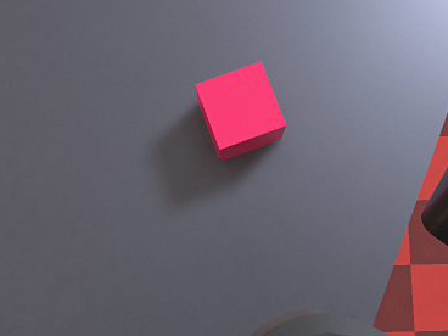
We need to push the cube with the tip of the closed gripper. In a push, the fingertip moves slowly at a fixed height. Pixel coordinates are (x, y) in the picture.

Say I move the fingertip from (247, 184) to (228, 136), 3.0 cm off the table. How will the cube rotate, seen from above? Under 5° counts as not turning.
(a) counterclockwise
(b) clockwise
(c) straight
b
